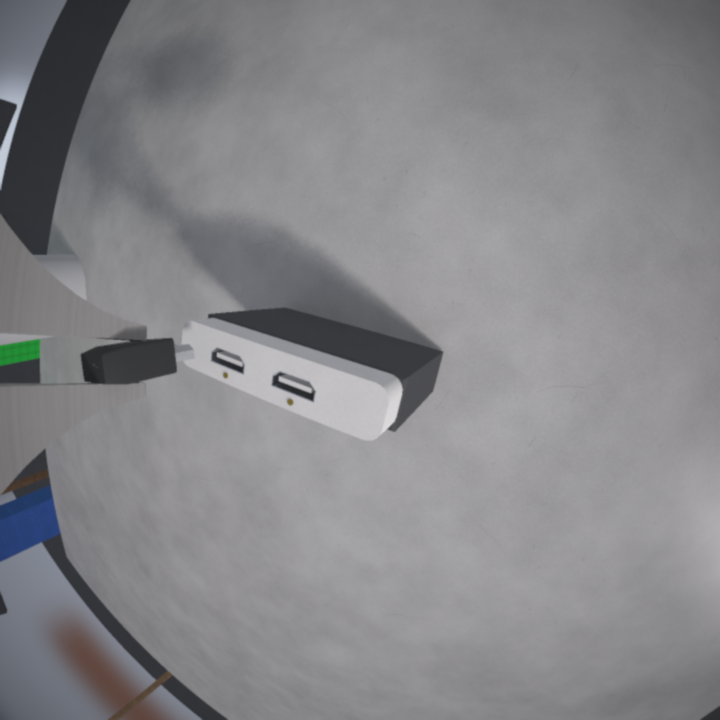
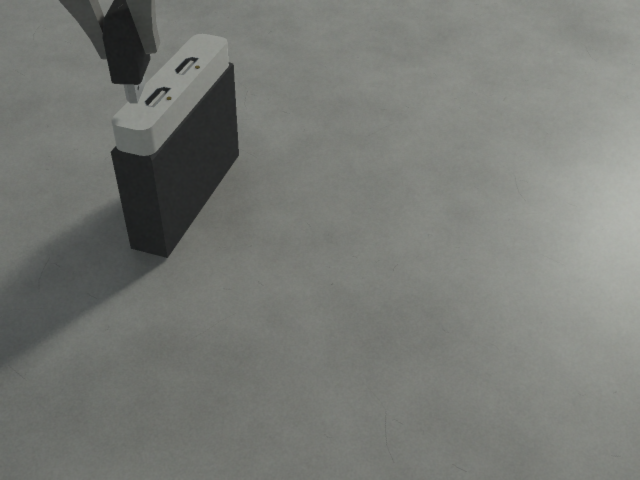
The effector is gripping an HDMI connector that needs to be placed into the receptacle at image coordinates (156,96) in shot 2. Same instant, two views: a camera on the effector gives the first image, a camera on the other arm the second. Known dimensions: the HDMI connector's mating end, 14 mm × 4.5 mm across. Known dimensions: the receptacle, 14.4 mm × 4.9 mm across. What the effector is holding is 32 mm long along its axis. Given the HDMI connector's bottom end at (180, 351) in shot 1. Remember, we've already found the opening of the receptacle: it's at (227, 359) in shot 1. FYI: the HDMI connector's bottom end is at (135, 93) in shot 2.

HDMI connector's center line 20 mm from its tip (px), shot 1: (129, 360)
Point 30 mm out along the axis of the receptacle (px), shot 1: (151, 378)
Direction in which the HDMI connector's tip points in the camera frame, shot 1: [0.41, -0.15, 0.90]
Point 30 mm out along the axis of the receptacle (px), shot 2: (146, 23)
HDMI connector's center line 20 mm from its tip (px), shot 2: (126, 43)
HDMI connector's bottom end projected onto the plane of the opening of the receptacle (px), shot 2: (139, 113)
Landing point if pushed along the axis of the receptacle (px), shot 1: (200, 347)
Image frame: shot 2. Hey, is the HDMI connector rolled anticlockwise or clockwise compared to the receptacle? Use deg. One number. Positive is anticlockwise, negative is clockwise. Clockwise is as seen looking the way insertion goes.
16.1
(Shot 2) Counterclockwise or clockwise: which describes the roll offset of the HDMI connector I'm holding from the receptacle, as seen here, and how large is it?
Counterclockwise, 16.1°.
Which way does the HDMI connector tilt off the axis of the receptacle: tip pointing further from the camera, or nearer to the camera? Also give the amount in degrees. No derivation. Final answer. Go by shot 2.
0.4° further
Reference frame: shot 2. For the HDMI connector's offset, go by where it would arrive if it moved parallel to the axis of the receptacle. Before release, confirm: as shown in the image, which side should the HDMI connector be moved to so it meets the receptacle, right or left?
Right
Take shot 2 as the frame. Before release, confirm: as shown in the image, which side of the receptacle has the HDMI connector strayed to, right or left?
Left
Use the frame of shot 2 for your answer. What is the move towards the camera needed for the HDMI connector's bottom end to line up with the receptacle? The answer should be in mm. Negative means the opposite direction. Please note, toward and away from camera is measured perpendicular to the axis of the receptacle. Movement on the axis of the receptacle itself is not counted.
-10.8
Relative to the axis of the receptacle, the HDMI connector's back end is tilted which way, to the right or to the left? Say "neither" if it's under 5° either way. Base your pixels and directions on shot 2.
neither
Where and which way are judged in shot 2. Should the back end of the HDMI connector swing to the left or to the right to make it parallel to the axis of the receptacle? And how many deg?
0.6° right
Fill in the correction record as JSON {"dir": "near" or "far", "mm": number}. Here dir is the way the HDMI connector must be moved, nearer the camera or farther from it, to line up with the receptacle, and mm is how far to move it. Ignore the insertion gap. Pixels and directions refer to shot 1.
{"dir": "near", "mm": 11.8}
